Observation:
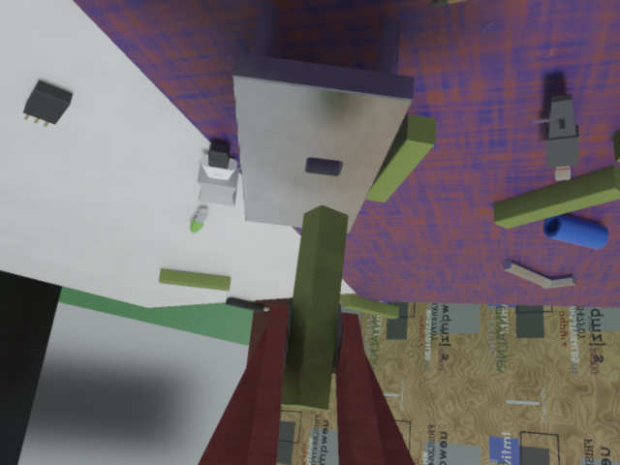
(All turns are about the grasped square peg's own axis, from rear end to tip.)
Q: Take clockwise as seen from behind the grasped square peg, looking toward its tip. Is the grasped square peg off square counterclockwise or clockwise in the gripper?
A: Clockwise
